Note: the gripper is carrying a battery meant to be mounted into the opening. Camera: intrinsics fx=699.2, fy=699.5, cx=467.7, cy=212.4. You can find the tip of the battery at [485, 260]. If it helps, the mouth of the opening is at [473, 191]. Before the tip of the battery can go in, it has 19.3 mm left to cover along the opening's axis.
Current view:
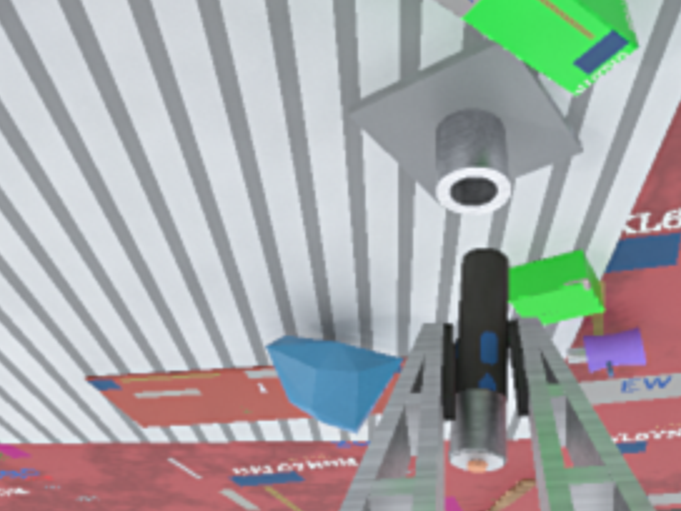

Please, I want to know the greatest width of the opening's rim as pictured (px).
49 px
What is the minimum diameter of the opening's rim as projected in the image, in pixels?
31 px
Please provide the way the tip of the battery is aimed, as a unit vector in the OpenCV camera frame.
[0.05, -0.78, 0.63]
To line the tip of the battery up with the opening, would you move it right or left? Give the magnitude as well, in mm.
left, 2 mm
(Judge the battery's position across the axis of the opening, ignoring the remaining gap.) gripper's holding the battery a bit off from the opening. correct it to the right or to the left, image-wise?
to the left
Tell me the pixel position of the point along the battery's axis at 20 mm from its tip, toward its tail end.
[482, 342]
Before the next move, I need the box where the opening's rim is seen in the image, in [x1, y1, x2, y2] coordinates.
[449, 176, 498, 206]
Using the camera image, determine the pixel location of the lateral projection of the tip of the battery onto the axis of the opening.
[477, 260]
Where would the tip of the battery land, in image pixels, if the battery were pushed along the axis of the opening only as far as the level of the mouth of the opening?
[481, 191]
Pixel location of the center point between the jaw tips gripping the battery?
[481, 332]
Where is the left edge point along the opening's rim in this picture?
[449, 193]
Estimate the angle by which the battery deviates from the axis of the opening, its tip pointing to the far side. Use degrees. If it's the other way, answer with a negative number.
2.0
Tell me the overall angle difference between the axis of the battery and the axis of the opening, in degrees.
5.3°
